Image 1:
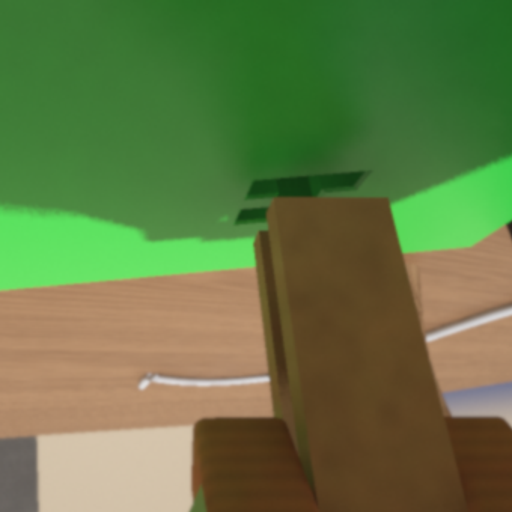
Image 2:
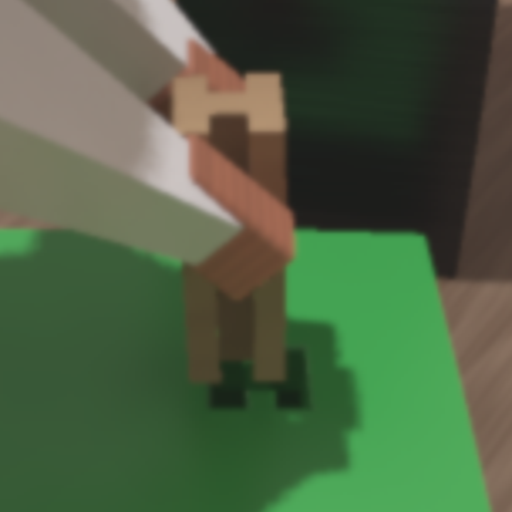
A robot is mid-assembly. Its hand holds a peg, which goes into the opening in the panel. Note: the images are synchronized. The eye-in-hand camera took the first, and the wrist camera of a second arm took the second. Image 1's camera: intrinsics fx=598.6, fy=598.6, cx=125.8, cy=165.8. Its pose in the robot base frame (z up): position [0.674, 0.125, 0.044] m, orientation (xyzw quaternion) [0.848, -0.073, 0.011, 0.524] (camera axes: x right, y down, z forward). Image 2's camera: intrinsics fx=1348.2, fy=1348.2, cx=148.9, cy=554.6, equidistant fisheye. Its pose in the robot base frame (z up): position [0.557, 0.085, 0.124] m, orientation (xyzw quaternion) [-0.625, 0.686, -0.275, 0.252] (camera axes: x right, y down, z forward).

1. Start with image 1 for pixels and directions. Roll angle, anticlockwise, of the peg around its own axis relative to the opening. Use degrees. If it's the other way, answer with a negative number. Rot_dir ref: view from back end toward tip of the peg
0

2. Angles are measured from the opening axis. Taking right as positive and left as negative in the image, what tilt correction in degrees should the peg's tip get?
-4°

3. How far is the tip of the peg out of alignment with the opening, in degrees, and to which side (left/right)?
4 degrees, right

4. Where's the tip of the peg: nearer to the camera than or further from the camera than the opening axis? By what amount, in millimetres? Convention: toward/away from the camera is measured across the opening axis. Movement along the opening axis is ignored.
2.8 mm nearer

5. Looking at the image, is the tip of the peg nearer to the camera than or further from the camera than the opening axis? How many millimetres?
2.8 mm nearer

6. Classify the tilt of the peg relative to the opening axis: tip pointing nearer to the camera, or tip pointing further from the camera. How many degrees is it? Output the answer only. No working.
5° further

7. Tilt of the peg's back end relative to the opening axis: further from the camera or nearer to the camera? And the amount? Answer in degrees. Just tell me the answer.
5° nearer

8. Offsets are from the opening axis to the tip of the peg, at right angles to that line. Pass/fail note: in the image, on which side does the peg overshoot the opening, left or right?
Right
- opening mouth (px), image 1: [297, 199]
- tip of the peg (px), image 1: [315, 221]
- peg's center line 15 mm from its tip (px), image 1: [340, 362]
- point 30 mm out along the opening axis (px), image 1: [368, 489]
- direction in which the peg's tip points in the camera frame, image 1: [0.00, -0.86, 0.51]
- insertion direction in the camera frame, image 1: [-0.09, -0.89, 0.45]
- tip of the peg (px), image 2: [236, 348]
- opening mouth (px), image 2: [259, 375]
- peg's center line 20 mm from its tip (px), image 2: [231, 221]
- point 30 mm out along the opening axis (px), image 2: [271, 169]
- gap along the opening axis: 4.0 mm
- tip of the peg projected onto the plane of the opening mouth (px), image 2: [234, 374]
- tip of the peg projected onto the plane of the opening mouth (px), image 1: [307, 188]

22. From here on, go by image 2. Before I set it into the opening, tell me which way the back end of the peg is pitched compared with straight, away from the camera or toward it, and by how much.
Toward the camera by 5°

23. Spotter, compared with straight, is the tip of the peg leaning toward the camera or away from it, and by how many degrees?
Away from the camera, 5°
